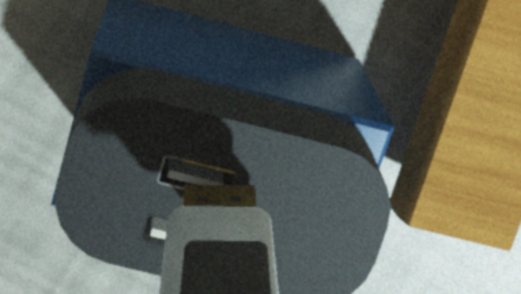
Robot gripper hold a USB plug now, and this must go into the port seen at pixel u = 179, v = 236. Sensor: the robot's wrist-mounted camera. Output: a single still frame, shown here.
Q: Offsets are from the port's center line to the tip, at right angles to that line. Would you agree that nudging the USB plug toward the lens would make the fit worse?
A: Yes
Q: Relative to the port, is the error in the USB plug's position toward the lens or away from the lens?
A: Toward the lens
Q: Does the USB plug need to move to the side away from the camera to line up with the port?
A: Yes
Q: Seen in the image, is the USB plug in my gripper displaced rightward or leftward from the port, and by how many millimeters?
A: Rightward, 6.9 mm
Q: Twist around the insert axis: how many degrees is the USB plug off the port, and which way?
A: 15°, counterclockwise
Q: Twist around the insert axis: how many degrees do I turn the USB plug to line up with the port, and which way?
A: 15°, clockwise
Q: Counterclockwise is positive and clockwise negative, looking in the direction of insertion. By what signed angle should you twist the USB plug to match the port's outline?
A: -15°
